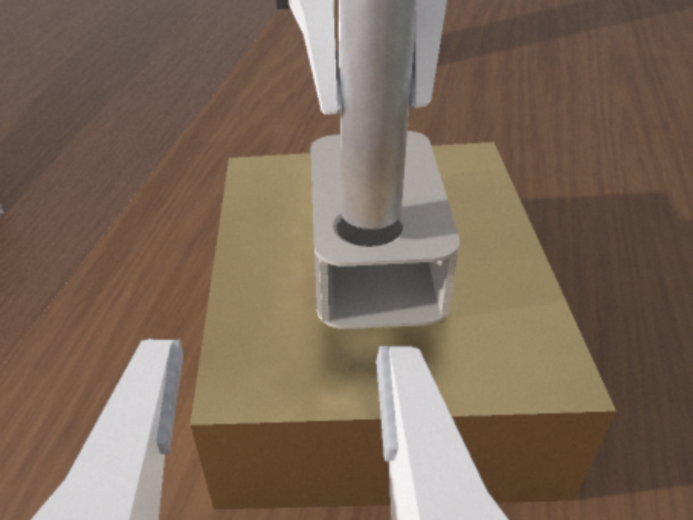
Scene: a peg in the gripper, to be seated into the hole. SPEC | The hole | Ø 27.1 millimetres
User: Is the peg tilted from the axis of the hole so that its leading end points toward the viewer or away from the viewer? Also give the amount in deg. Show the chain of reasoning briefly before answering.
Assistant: If it were straight, the peg would be seen about 57° from end-on
It's seen about 57° from end-on
Its top leans 57 - 57 = 0°
Final answer: 0°
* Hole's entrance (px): (369, 225)
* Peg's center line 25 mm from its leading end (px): (372, 158)
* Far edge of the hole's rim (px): (370, 207)
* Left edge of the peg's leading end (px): (346, 215)
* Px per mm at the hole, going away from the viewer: 1.4
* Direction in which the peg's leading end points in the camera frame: [0.07, 0.70, 0.71]
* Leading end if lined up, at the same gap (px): (370, 211)
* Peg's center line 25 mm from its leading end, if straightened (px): (372, 158)
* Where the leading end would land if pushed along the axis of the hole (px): (370, 228)
